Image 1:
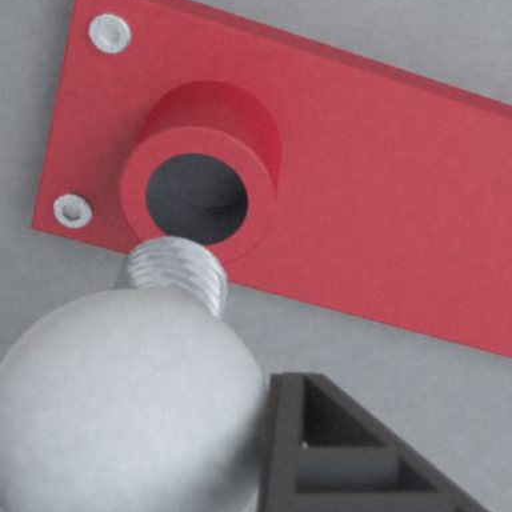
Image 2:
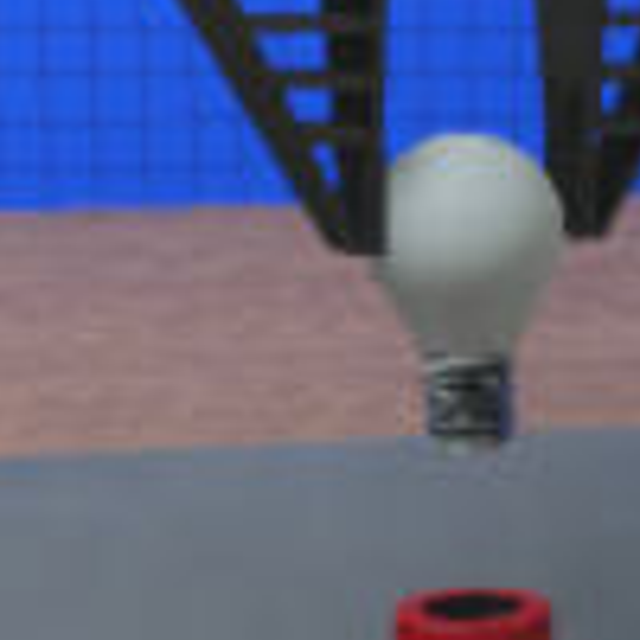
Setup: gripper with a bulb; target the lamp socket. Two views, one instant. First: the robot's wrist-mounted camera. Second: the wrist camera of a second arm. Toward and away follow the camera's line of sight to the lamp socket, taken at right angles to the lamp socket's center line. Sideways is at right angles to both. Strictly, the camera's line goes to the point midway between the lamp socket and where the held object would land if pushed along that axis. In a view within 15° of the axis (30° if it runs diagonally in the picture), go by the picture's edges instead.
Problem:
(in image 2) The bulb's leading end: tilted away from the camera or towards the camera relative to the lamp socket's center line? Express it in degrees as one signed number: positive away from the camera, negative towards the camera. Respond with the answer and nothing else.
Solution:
0

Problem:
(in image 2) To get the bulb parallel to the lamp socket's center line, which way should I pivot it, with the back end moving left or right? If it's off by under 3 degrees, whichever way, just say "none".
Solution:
none
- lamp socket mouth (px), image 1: (197, 200)
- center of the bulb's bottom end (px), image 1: (173, 282)
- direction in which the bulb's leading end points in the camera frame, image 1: [-0.07, -0.50, 0.86]
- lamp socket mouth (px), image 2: (473, 606)
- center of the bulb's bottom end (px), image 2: (469, 442)
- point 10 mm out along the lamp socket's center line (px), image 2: (471, 530)
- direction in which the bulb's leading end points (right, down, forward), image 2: [-0.01, 0.98, 0.18]
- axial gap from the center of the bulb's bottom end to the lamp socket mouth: 21.3 mm
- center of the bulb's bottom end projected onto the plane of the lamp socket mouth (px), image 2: (472, 606)
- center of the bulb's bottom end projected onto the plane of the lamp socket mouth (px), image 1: (197, 201)
